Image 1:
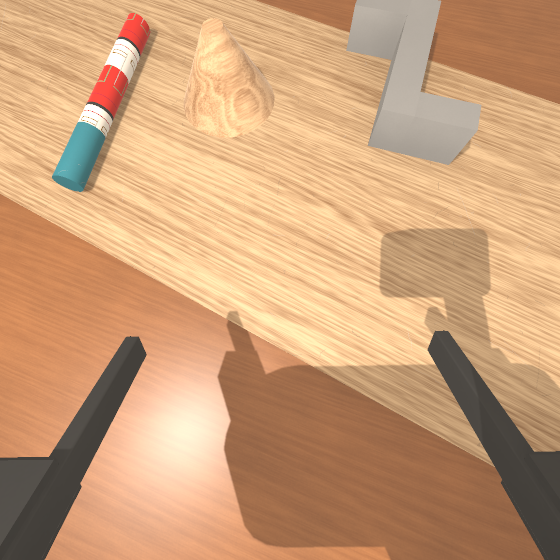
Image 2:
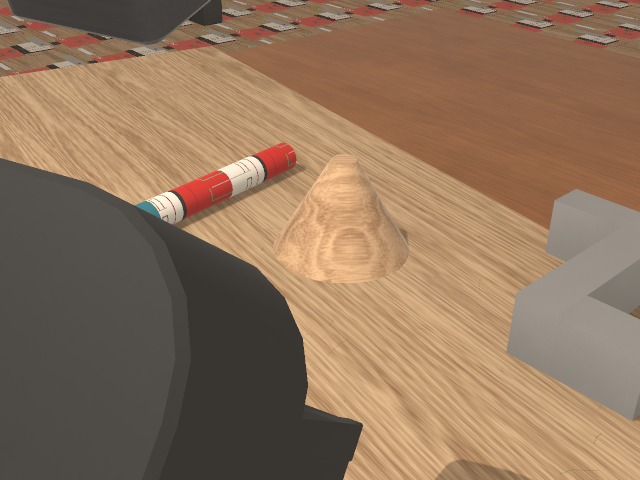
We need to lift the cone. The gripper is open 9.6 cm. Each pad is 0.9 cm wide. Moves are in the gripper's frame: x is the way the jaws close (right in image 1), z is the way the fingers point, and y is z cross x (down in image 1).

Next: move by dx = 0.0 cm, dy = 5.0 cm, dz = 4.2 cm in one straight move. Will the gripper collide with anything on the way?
Yes

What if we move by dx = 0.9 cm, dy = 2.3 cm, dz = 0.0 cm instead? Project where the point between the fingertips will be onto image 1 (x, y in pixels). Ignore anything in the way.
[308, 383]

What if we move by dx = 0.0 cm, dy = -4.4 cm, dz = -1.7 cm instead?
[283, 250]
